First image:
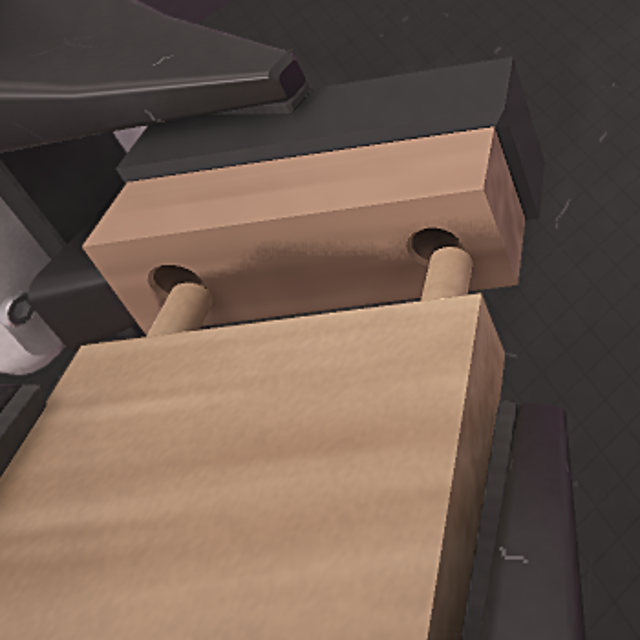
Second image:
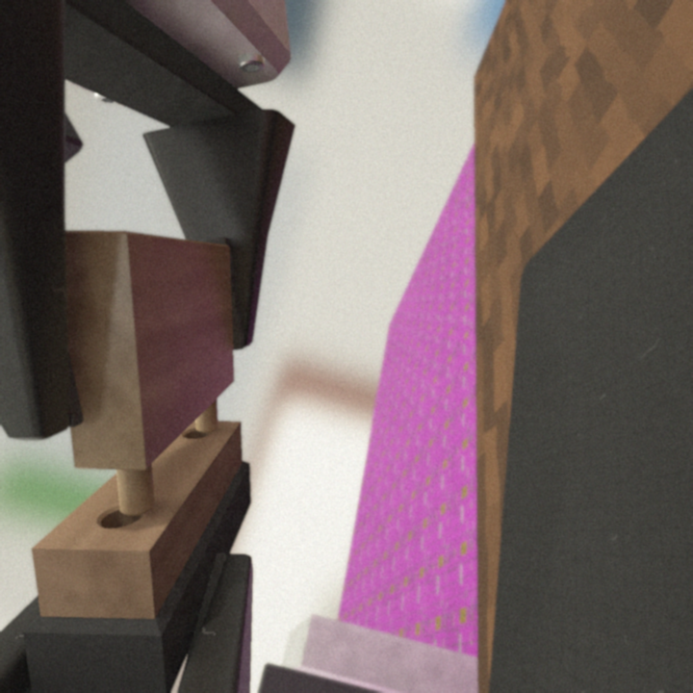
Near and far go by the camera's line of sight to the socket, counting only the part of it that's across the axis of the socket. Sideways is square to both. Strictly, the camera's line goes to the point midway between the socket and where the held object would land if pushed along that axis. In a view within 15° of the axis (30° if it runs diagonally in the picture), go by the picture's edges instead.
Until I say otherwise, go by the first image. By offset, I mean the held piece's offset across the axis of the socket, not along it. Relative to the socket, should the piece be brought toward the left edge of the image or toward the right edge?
It should be brought toward the left edge.
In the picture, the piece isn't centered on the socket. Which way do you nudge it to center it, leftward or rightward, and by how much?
Leftward, 2.3 mm
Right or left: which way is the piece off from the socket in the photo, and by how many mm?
Right, 2.3 mm
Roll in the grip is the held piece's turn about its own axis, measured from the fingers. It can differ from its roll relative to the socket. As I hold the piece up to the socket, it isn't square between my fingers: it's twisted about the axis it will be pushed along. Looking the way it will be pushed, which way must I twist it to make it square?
Clockwise
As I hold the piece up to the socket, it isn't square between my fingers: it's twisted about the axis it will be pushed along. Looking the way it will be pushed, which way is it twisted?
Counterclockwise
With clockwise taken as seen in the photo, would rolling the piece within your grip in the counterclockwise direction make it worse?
Yes
